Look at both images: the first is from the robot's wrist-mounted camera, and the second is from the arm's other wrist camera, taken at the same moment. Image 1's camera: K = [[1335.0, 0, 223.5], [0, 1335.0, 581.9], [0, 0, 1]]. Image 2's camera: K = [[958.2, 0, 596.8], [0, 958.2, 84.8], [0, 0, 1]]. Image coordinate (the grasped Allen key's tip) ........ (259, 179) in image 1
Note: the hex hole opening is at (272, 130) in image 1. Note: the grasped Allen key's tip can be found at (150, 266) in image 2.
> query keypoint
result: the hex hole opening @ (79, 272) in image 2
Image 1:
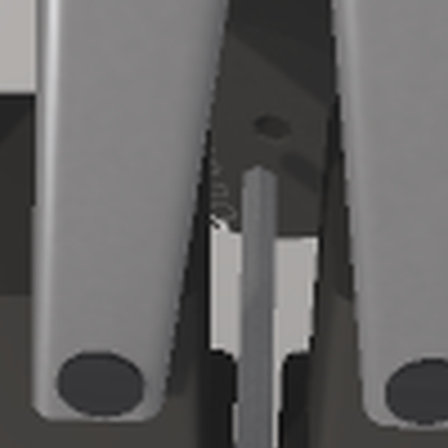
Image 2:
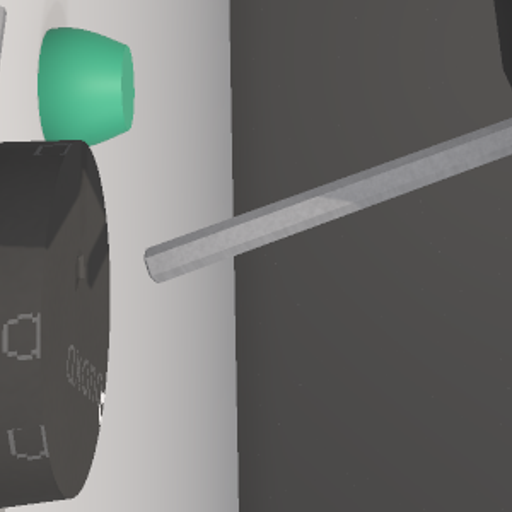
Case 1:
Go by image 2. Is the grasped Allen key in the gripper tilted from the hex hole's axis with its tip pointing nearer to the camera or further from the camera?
Further

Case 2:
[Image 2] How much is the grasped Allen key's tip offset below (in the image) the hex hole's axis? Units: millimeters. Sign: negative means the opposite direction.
0.0

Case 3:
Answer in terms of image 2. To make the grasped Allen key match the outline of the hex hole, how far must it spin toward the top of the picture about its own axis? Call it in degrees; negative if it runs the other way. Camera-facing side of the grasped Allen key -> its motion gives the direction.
-11.8

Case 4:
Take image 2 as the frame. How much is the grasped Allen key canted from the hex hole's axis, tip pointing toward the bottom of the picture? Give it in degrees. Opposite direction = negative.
+17.2

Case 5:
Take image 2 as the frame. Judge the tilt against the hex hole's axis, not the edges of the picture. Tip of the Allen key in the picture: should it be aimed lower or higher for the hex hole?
higher
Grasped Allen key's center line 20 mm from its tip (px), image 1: (256, 323)
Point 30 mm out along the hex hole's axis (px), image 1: (203, 386)
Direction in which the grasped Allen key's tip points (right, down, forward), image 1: [0.03, -0.83, 0.56]
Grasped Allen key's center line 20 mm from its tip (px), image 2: (348, 195)
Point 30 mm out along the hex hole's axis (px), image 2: (395, 250)
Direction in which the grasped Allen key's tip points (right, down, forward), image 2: [-0.92, 0.33, -0.23]
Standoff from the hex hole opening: 6.2 mm
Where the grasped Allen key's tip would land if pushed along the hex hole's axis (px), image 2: (79, 271)
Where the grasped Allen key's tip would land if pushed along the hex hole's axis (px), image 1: (272, 129)
